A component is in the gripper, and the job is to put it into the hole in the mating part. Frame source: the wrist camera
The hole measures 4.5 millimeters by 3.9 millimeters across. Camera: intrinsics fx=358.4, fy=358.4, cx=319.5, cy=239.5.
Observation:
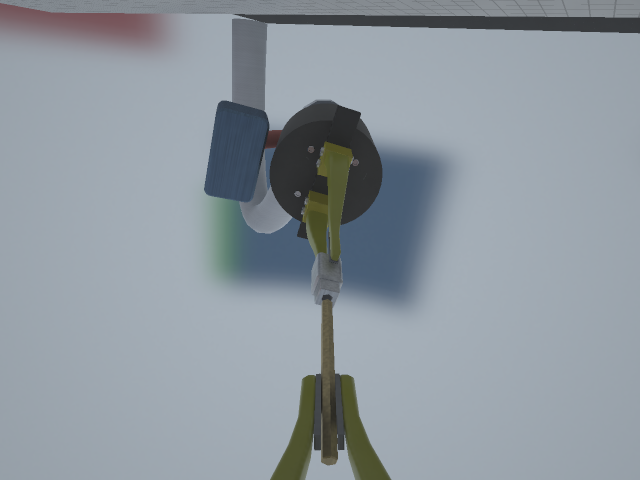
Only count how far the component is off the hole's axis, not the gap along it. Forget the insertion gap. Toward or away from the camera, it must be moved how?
Away from the camera
